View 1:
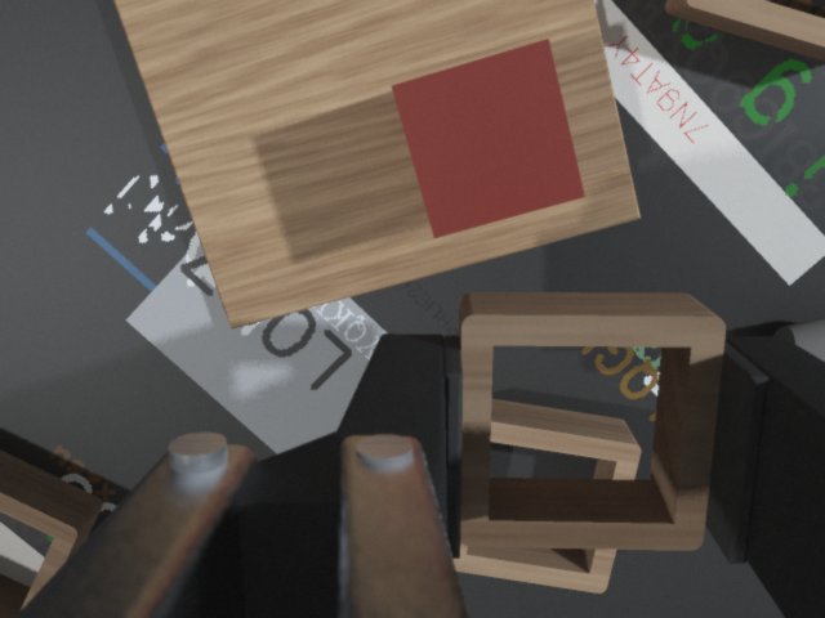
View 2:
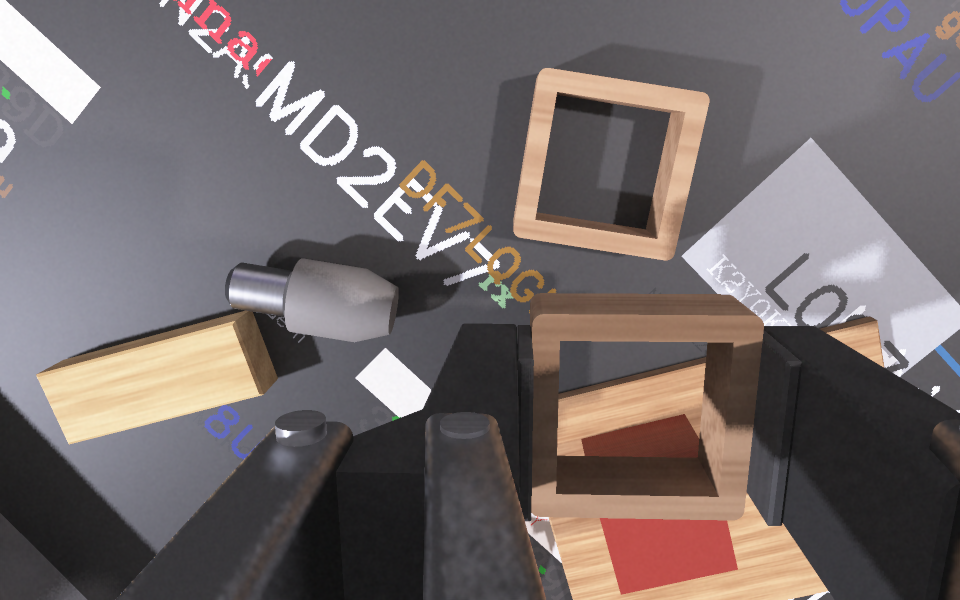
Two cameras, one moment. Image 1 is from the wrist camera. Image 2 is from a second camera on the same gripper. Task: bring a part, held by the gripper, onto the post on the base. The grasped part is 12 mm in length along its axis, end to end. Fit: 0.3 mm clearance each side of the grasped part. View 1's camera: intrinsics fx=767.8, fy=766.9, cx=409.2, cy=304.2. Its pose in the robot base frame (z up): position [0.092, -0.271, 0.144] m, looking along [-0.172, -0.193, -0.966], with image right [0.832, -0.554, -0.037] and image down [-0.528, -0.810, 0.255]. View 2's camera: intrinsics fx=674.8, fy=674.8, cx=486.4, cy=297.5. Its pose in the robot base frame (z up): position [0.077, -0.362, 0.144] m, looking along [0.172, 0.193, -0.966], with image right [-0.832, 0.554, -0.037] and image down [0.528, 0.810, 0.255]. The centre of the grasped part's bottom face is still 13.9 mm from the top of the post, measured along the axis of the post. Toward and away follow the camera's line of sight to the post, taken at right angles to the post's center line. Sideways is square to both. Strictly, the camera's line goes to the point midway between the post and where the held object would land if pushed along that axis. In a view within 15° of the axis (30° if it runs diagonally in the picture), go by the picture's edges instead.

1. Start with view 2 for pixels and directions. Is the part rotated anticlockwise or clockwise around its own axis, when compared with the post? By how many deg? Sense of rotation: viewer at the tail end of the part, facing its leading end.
16° clockwise

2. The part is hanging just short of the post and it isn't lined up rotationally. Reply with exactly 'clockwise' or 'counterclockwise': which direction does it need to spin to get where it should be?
counterclockwise

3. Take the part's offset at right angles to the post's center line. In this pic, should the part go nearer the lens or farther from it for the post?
Farther

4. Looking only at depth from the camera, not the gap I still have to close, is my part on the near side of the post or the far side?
It's on the near side.
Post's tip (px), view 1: (489, 142)
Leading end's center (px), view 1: (570, 401)
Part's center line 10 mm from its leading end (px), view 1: (583, 430)
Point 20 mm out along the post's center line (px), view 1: (499, 150)
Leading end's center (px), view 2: (627, 388)
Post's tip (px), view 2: (666, 531)
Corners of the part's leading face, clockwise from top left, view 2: (530, 292), (737, 293), (719, 479), (527, 476)
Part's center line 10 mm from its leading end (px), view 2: (639, 414)
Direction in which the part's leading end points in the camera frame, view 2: [0.04, -0.26, 0.97]
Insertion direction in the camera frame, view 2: [0.04, -0.26, 0.97]
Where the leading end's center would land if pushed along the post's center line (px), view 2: (615, 359)
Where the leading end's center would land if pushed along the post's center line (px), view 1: (556, 368)
